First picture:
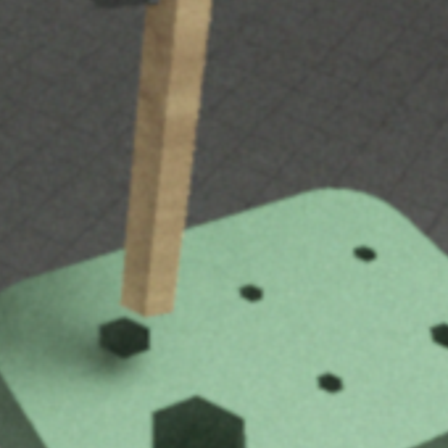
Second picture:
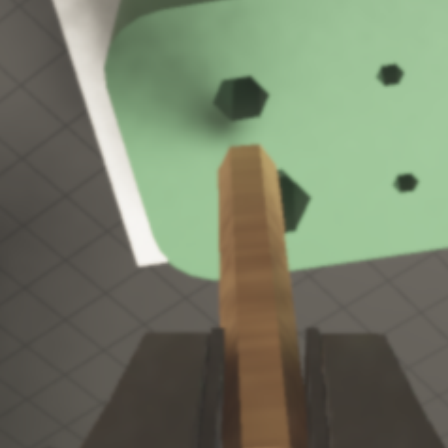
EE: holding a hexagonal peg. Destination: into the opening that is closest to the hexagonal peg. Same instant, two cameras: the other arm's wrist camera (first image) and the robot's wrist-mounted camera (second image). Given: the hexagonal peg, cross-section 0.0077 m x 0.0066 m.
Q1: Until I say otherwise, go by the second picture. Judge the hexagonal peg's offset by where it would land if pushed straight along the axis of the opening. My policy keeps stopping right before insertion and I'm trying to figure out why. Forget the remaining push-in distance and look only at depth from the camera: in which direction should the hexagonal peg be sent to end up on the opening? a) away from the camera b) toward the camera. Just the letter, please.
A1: b
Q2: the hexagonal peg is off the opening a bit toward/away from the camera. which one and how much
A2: away, 3.9 mm
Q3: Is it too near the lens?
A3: No
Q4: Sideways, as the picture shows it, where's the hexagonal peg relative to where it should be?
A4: Too far right
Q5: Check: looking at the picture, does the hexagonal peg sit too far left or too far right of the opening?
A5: Too far right
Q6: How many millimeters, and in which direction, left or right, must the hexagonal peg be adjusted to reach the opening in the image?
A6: 0.9 mm, left
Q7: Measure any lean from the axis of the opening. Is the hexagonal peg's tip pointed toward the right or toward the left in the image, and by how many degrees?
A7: Toward the left, 2°
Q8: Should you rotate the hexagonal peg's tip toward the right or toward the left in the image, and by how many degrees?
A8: Toward the right, 2°
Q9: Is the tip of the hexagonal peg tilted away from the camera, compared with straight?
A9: Yes
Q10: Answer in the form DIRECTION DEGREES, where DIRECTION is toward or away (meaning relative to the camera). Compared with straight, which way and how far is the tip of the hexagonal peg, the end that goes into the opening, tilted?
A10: away 9
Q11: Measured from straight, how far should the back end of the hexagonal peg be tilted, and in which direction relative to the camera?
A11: 9°, away from the camera
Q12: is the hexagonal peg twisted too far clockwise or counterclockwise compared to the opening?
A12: clockwise
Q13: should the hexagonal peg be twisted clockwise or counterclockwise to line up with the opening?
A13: counterclockwise
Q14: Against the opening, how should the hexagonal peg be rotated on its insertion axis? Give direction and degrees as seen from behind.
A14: Anticlockwise 7°
